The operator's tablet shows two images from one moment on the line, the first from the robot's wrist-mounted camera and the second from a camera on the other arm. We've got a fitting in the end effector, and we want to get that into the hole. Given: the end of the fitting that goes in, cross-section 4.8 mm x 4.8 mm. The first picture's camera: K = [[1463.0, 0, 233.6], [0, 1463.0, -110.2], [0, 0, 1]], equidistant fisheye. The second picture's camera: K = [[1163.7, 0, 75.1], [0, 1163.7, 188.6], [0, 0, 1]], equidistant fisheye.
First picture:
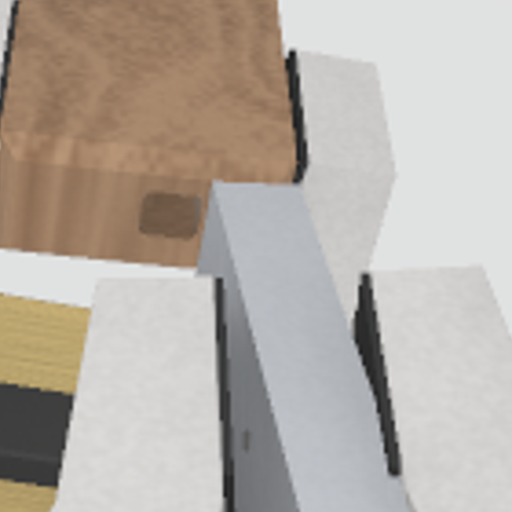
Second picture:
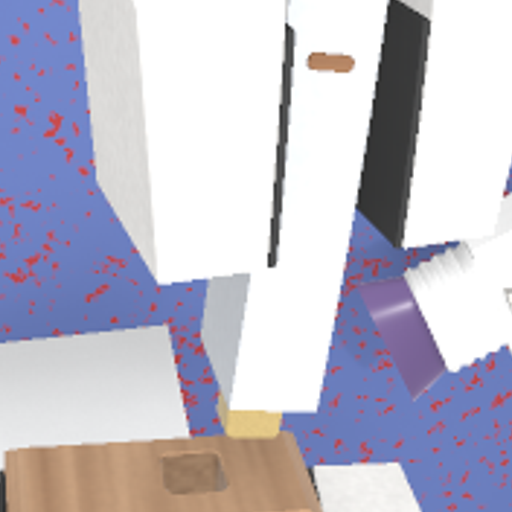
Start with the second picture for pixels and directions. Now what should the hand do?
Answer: Tilt the fitting's rear end 4 degrees left and 8 degrees closer to the camera, pivoting on its tip. Move the fitting 4.2 mm left and 4.4 mm closer to the camera. Then push it straight in.
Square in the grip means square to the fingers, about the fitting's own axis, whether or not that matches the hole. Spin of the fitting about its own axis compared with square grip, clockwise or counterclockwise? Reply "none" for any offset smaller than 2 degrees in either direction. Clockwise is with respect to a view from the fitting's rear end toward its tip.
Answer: clockwise
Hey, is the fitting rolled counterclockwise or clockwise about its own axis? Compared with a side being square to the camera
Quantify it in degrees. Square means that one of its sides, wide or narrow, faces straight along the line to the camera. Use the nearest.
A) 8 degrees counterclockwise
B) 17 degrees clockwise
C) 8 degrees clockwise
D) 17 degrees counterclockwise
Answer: D
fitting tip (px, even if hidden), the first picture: [234, 211]
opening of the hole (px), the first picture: [170, 217]
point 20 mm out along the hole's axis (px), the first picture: [172, 382]
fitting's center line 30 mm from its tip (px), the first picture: [301, 450]
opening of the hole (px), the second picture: [193, 471]
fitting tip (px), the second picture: [246, 423]
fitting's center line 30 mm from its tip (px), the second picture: [300, 87]
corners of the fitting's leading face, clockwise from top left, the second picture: [215, 409], [267, 410], [279, 438], [225, 438]
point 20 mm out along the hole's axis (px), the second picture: [206, 269]
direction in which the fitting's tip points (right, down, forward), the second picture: [-0.08, 0.94, 0.34]
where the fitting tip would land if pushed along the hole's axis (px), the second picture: [244, 443]
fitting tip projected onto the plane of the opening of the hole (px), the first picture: [233, 195]
